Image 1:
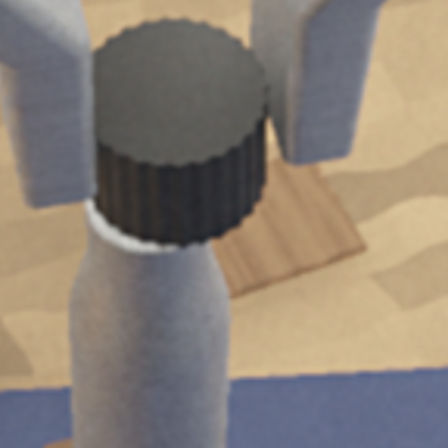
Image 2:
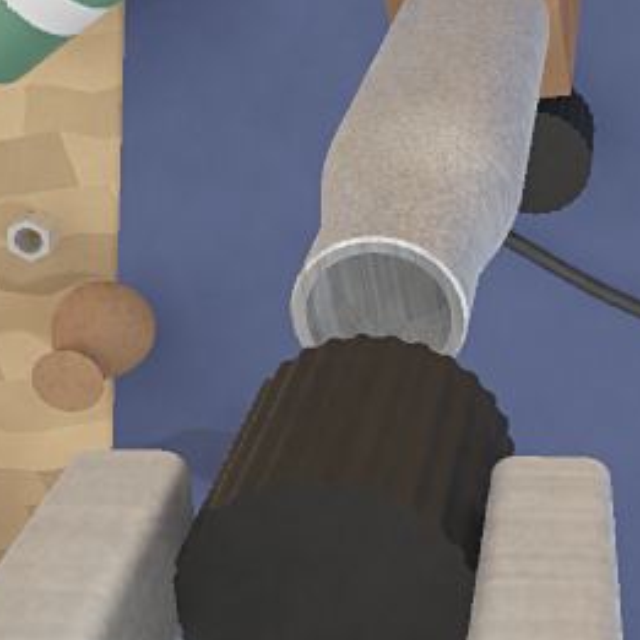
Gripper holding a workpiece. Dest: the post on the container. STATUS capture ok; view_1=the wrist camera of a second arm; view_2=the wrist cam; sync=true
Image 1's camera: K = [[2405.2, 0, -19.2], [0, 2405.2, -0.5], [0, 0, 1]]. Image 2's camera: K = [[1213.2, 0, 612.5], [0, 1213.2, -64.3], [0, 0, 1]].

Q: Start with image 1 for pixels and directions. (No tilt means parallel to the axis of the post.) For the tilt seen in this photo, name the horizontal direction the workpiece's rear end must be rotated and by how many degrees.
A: Right, 2°

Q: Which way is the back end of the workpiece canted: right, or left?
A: It's canted left.

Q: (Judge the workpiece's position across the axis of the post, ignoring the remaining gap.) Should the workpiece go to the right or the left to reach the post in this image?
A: The left

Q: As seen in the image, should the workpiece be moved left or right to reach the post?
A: Left

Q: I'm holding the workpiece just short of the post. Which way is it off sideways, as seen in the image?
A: Right.

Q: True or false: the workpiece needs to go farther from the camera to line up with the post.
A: True

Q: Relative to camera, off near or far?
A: Near
